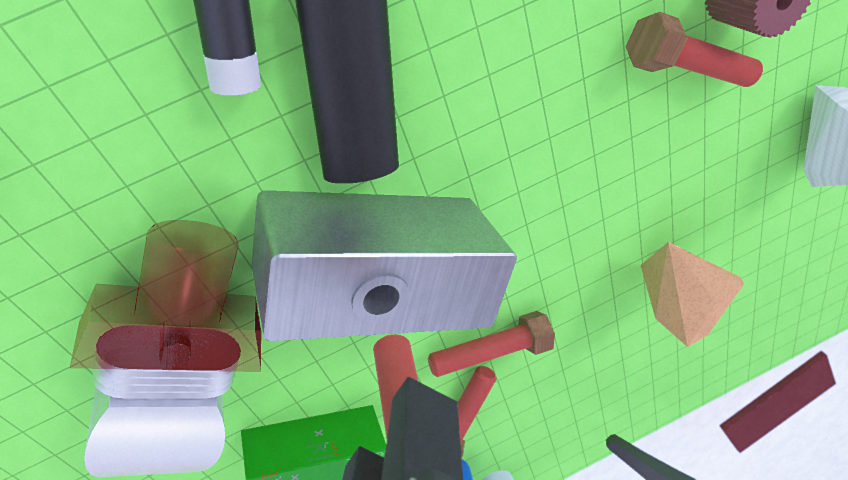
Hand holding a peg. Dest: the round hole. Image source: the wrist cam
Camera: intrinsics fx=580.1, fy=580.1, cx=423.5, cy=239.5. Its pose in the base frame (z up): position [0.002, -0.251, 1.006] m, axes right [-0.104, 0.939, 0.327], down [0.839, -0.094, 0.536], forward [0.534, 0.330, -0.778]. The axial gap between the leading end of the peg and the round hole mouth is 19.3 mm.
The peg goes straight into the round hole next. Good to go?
No. Swing the peg's rear end 9° right and 2° to the near side, pivoting on its tip. Shift the peg 0.25 cm right. Then guide it straight in.
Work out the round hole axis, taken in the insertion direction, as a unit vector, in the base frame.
[0.00, 0.00, -1.00]
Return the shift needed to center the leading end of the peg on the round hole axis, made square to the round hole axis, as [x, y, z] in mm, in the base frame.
[-0.9, 2.4, 0.0]
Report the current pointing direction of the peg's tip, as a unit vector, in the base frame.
[-0.09, 0.14, -0.99]
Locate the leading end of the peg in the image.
(391, 343)
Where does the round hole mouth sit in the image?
(381, 300)
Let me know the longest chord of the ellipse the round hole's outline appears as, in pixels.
38 px
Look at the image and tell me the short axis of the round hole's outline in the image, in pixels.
28 px
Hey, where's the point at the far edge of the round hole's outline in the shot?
(386, 312)
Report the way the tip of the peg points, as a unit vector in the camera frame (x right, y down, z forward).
[-0.18, -0.62, 0.76]
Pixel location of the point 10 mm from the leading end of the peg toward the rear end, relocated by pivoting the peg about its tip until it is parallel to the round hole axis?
(401, 367)
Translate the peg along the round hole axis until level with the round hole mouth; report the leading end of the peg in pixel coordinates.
(374, 303)
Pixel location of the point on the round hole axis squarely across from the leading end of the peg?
(399, 340)
